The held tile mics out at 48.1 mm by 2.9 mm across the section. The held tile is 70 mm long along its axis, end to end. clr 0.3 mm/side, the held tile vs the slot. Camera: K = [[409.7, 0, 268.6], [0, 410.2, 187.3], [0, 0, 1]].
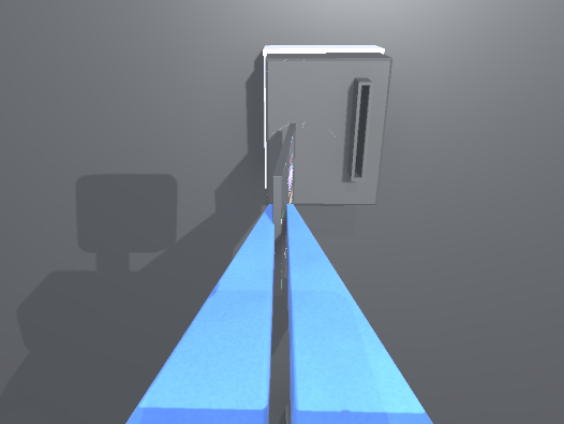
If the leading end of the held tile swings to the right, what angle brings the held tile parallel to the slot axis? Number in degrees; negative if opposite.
-5
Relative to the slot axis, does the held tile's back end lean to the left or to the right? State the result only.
Left
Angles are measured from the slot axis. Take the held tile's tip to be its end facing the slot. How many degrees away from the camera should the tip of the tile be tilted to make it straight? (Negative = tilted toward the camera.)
-2°
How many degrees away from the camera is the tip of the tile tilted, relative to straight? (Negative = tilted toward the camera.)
2°
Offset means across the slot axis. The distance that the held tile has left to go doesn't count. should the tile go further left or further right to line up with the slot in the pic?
further right
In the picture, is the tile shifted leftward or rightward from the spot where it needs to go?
It's shifted leftward.
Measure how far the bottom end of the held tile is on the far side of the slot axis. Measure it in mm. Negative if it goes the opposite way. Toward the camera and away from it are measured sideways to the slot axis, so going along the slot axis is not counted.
2.9
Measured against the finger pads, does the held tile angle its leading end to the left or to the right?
Right
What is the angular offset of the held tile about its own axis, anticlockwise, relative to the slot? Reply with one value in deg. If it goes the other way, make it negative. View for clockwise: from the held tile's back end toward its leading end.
0
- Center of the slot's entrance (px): [361, 134]
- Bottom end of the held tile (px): [292, 170]
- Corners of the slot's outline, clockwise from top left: [362, 85], [369, 85], [361, 178], [354, 178]
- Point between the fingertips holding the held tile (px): [280, 216]
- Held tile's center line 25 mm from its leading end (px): [287, 189]
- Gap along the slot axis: 11.0 mm
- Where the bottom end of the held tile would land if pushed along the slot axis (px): [291, 162]
